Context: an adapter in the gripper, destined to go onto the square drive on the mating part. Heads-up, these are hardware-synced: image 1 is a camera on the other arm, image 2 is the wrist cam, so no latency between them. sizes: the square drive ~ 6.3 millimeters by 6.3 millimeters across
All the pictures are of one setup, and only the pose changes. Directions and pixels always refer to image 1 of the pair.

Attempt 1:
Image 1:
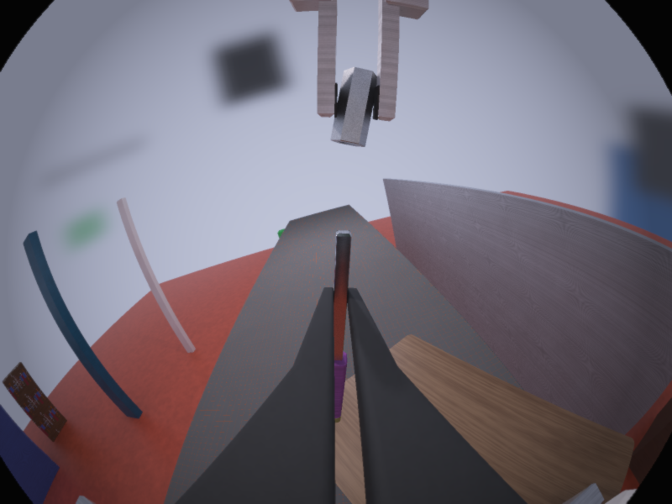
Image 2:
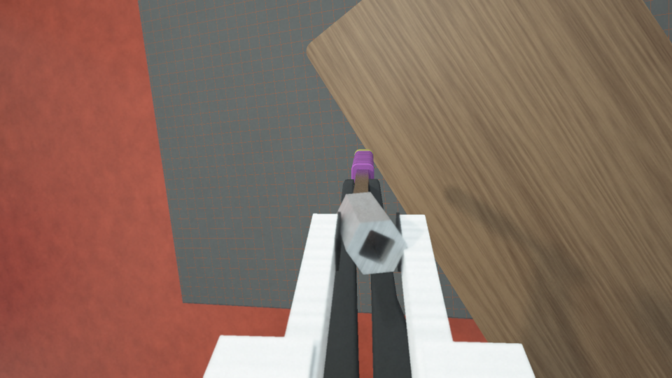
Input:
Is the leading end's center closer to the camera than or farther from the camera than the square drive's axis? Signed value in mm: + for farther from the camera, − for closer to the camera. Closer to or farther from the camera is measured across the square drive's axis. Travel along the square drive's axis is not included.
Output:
6.2
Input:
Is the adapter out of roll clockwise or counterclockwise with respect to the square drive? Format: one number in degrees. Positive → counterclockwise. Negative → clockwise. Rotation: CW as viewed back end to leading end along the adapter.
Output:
-26
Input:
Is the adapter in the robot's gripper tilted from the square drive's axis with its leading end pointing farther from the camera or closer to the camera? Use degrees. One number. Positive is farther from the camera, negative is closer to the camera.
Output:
0
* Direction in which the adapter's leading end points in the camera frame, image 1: [-0.17, 0.90, 0.40]
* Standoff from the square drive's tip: 36.3 mm

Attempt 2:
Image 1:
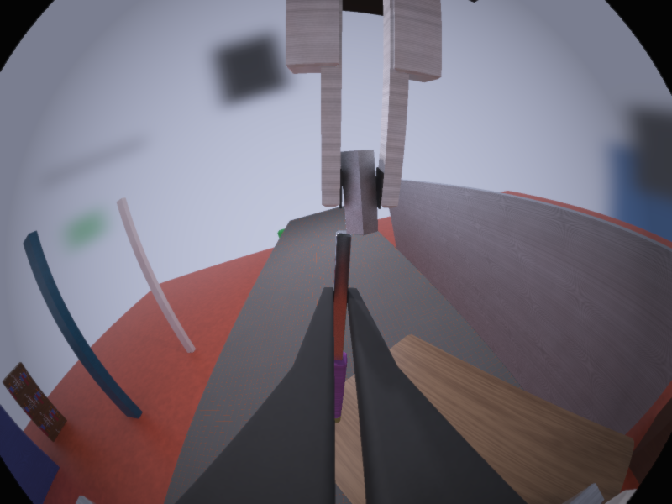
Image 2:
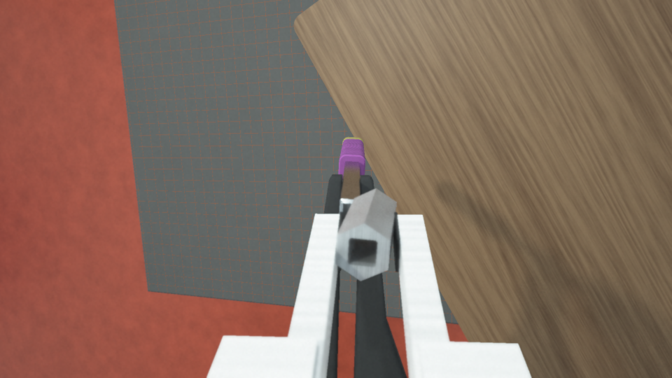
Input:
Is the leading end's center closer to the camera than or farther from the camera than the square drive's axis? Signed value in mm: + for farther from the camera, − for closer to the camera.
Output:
0.9
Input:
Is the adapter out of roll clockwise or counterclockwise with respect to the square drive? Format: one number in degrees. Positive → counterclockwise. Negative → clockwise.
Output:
0
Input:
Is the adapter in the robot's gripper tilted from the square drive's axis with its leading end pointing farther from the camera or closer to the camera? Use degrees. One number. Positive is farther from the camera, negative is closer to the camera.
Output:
3
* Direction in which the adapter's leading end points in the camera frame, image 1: [0.10, 0.90, 0.43]
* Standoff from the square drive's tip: 1.0 mm

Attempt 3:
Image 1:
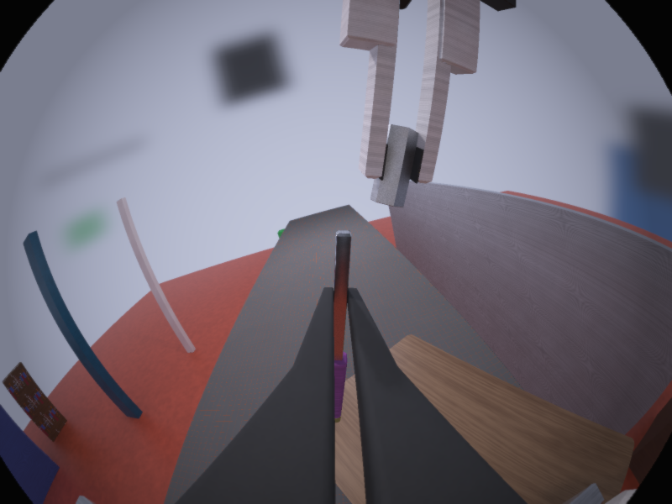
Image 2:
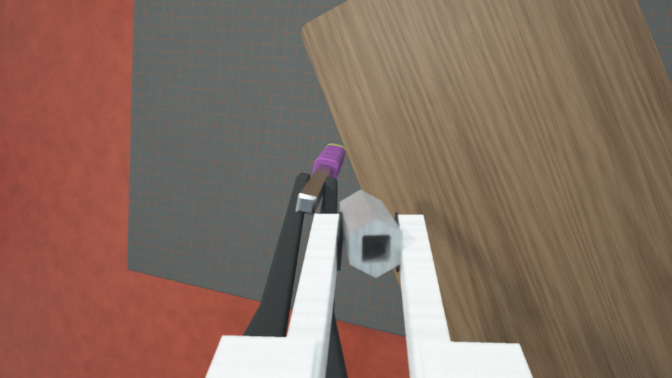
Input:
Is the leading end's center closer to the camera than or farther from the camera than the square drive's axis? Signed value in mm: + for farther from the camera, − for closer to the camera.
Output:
6.0
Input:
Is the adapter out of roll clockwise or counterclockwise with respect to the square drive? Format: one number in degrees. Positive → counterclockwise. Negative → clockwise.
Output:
11
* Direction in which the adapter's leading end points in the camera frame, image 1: [-0.16, 0.91, 0.39]
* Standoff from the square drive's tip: 12.3 mm

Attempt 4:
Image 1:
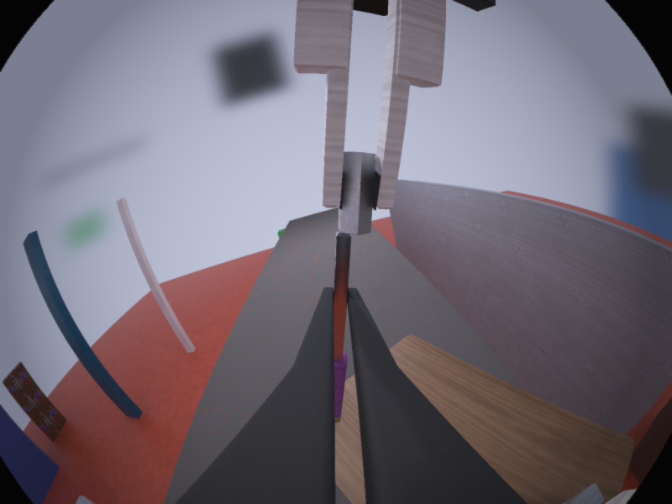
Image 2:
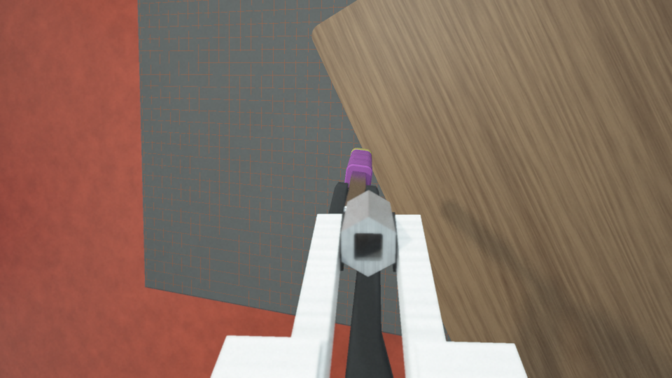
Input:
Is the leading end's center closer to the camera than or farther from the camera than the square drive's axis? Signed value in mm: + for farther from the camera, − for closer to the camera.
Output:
2.4
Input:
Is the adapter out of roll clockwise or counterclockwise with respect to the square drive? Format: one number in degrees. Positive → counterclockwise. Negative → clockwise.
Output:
7
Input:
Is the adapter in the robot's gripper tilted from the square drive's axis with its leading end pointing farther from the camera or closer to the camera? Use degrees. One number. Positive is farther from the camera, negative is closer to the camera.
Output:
0
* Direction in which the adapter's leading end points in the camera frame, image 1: [-0.03, 0.92, 0.39]
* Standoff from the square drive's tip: 0.1 mm
